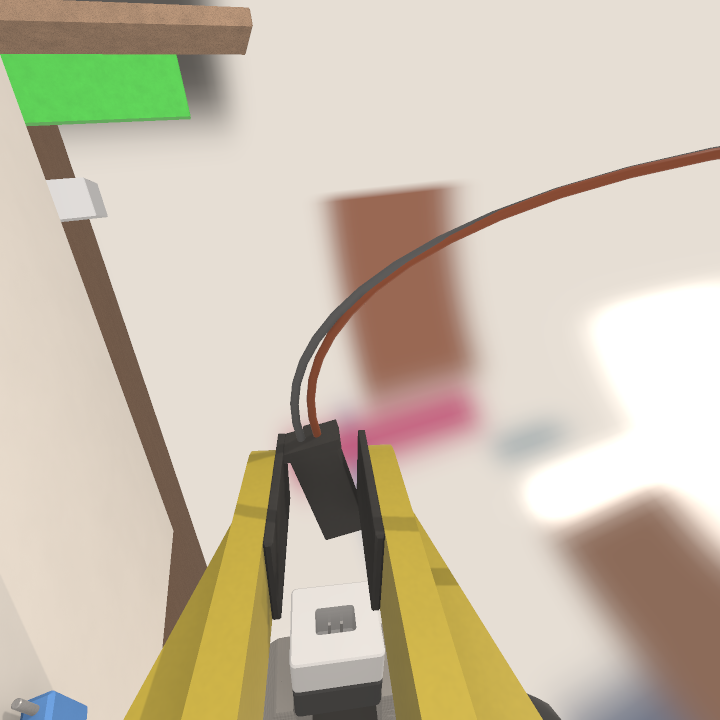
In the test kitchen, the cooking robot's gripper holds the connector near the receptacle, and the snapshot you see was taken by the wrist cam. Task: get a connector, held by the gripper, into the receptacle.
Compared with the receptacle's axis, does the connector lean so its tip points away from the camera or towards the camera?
away

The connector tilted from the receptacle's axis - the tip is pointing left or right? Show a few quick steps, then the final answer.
Tip at (345, 524)
20 mm back along its center line: (317, 455)
If it were straight, that would be at (345, 450)
The difference has a component of 28.2 px left
At about 5.32 px/mm, that's 28.2 / 5.32 = 5.3 mm
Its back end leans asin(5.3 / 20) = 15° that way, so its tip points right
=> right

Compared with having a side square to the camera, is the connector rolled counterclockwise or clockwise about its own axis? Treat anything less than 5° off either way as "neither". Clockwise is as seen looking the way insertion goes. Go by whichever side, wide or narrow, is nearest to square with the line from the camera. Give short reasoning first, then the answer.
Across its tip, its midline runs from (324, 530) to (365, 518)
Square to the camera, that would run from (325, 533) to (364, 514)
So it's rolled about 12° clockwise
=> clockwise

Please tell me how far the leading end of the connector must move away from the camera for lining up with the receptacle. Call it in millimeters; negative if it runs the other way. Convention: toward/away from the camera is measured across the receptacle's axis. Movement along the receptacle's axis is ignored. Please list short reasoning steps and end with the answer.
Tip at (345, 524), receptacle at (335, 619)
Gap along the axis ≈ 30.0 mm
Pushed straight in, it lands at (344, 609)
Its miss has a component of 9.3 px away from the camera
Scale that way ≈ 4.22 px/mm
Offset = 9.3 / 4.22 = 2.2 mm
=> -2.2

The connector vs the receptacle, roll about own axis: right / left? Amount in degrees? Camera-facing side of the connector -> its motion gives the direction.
0°

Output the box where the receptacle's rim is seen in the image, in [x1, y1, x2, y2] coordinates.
[314, 604, 356, 635]

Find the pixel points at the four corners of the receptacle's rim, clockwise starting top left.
(314, 608), (353, 604), (356, 630), (315, 635)

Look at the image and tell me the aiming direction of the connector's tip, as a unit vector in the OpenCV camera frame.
[0.24, 0.84, 0.48]
